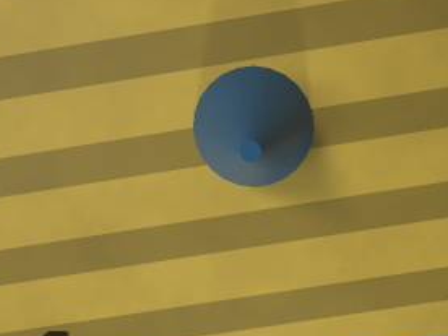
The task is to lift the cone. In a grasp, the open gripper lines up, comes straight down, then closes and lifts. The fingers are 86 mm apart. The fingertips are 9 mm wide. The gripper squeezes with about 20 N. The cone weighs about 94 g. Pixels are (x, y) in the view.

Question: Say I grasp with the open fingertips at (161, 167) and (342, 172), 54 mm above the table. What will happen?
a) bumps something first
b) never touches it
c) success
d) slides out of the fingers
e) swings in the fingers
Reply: d
